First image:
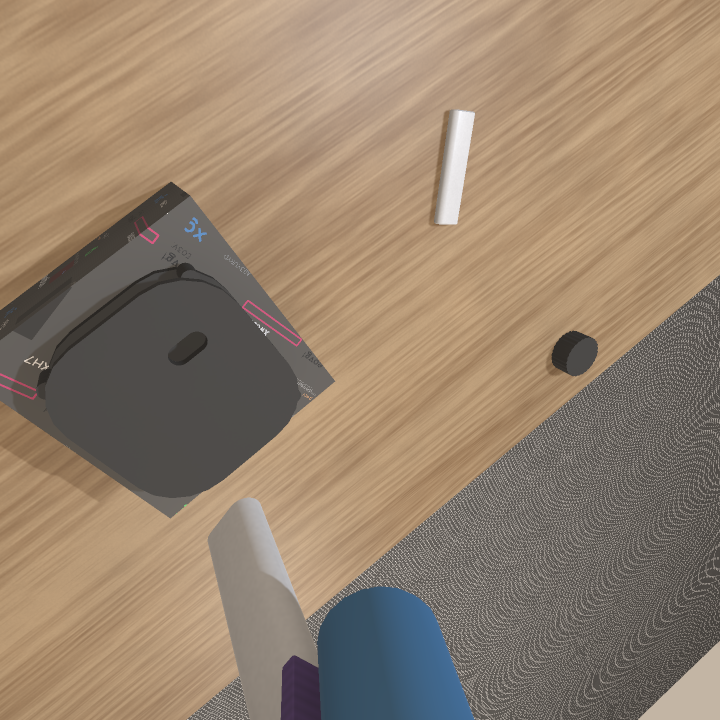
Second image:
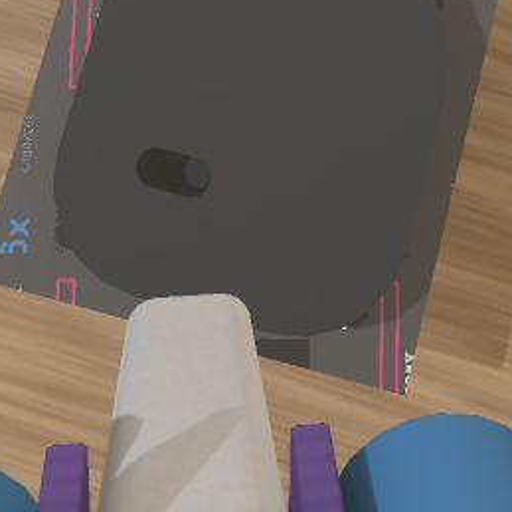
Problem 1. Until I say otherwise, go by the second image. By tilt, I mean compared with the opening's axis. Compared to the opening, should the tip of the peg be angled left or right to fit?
Right.
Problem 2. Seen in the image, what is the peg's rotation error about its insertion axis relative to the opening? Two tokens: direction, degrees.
anticlockwise 17
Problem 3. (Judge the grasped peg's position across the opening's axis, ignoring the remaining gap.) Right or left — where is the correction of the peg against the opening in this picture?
Left
